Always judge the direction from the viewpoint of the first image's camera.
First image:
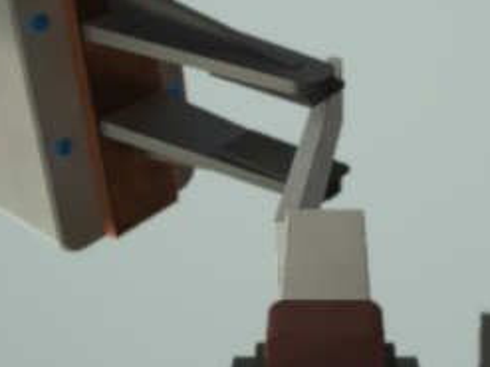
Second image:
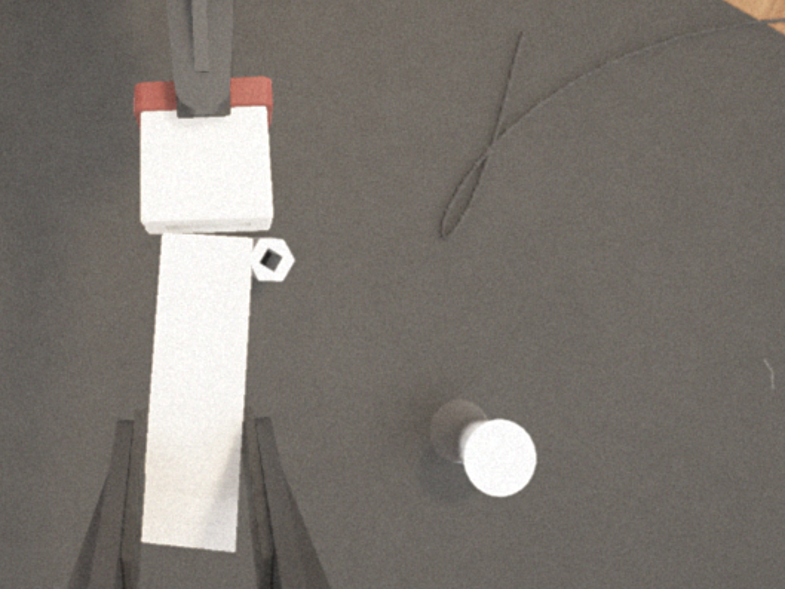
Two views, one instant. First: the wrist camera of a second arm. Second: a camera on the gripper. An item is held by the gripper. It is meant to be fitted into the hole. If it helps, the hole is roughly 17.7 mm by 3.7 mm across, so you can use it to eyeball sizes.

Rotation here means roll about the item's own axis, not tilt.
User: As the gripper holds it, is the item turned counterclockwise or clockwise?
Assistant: clockwise

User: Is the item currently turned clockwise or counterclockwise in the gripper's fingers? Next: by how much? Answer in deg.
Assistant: clockwise, 4°
